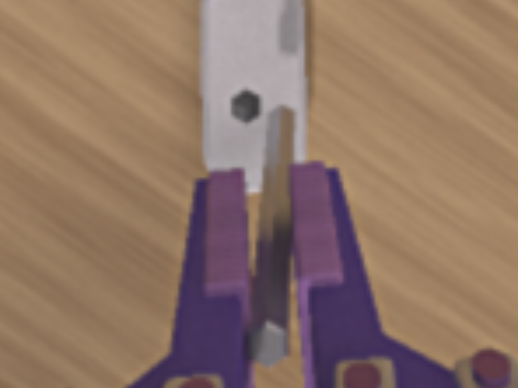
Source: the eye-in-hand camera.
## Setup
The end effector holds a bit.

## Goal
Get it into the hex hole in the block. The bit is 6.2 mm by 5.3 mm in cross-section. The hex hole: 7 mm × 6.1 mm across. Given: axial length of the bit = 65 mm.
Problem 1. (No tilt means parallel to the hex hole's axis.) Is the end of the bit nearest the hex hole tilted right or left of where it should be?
right
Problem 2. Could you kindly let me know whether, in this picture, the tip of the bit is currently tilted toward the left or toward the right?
The tip is tilted toward the right.
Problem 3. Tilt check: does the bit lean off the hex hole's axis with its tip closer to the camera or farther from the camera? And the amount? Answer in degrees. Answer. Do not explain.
4.2 deg closer
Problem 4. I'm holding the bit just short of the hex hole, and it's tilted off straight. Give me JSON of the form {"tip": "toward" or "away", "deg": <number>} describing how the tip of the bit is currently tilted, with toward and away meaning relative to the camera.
{"tip": "toward", "deg": 4.2}
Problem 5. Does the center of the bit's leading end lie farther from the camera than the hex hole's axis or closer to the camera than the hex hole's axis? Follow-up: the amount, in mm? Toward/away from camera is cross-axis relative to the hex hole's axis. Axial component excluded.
0.2 mm closer
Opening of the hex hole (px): (246, 106)
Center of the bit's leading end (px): (282, 118)
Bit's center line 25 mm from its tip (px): (278, 186)
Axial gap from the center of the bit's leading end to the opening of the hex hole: 7.3 mm
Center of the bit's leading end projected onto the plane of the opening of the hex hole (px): (281, 104)
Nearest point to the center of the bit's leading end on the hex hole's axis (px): (245, 120)
